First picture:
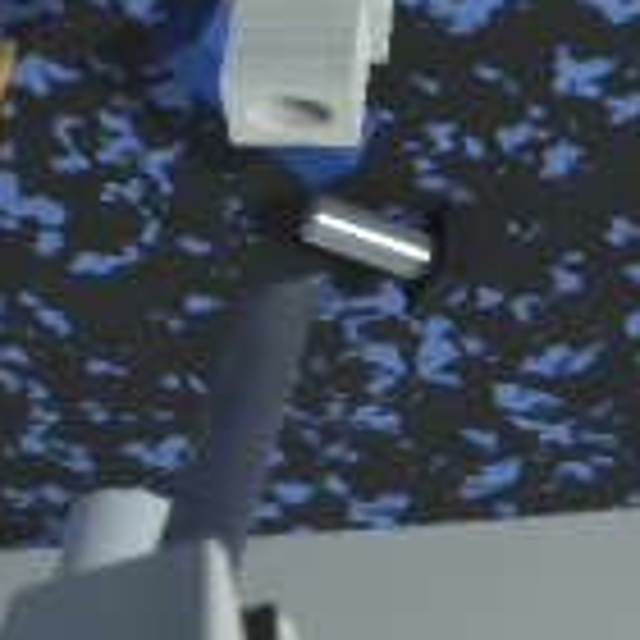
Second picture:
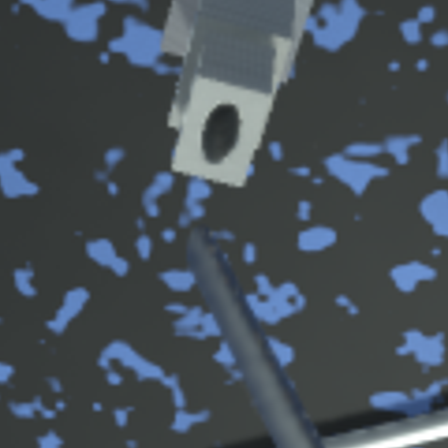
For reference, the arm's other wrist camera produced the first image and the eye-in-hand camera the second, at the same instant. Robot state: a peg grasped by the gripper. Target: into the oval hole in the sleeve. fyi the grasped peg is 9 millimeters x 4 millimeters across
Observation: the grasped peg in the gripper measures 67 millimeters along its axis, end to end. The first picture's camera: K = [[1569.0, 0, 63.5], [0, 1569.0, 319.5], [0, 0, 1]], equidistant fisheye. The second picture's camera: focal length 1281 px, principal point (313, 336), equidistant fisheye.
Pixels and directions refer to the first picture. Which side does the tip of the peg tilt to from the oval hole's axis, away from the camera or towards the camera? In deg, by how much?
away, 23 degrees
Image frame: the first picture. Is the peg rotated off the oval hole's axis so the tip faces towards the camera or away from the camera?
away
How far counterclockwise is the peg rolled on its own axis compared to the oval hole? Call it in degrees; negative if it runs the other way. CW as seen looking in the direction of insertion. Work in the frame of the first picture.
17
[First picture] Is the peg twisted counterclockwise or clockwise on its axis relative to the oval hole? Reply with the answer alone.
counterclockwise
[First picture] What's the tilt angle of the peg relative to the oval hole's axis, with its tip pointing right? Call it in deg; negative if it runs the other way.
5
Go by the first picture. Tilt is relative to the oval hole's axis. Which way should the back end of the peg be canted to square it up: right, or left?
It should be canted right.
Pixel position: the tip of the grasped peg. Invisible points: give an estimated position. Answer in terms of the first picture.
(280, 296)
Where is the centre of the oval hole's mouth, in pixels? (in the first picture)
(290, 114)
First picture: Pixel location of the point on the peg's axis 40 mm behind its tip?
(209, 516)
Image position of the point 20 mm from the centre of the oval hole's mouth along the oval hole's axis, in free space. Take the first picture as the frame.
(269, 243)
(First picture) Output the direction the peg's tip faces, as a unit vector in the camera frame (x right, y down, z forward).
[0.27, -0.51, 0.82]
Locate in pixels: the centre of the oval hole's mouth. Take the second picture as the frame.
(220, 133)
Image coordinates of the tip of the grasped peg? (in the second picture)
(200, 249)
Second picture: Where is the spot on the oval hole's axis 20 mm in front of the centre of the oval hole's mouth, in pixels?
(208, 204)
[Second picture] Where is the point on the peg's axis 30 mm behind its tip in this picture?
(282, 412)
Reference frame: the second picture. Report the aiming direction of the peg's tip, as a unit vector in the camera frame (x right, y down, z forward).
[-0.37, -0.66, 0.66]
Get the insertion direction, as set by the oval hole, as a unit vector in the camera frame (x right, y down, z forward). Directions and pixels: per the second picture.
[0.02, -0.61, 0.79]
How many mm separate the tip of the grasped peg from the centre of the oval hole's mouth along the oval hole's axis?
27.5 mm
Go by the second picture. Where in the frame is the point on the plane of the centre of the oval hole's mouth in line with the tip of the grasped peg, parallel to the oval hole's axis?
(217, 146)
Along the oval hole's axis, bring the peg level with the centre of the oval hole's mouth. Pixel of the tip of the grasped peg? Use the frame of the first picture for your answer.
(308, 114)
